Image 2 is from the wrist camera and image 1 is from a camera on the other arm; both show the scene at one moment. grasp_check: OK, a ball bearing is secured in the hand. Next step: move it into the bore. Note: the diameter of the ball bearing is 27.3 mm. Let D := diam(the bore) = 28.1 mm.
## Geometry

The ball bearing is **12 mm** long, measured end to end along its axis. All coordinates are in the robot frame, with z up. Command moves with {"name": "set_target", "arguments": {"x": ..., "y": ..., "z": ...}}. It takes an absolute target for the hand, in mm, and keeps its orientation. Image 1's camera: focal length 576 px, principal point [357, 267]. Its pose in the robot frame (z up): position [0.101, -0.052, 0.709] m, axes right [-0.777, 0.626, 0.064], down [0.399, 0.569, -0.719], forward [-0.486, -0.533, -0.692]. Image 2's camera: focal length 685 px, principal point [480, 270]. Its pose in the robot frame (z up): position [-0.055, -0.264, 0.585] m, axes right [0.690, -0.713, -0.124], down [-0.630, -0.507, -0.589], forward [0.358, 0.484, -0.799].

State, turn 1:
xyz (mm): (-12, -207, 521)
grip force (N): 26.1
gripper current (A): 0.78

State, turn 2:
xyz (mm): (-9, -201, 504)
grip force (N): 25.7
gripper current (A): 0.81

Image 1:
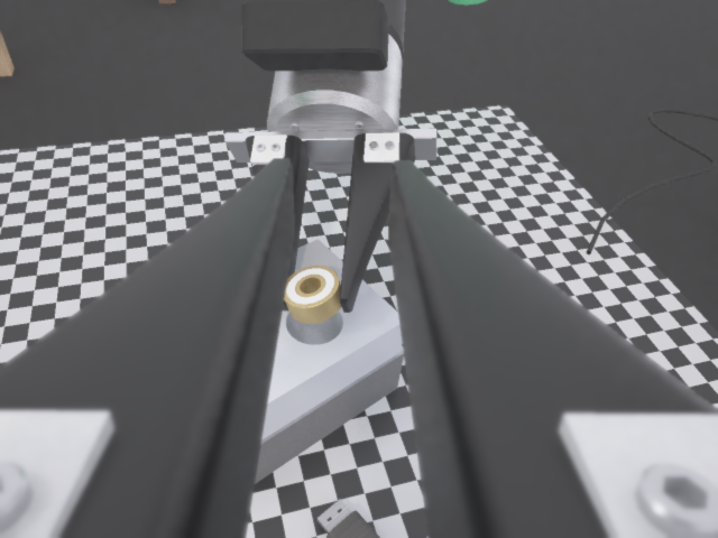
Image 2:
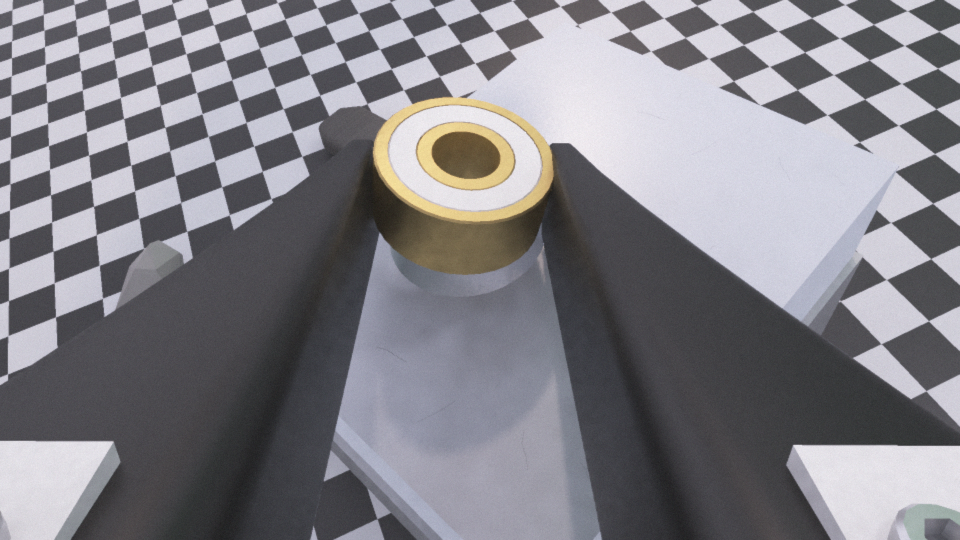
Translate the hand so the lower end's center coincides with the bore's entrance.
{"name": "set_target", "arguments": {"x": -6, "y": -198, "z": 493}}

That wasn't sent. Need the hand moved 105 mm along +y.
{"name": "set_target", "arguments": {"x": -9, "y": -96, "z": 504}}
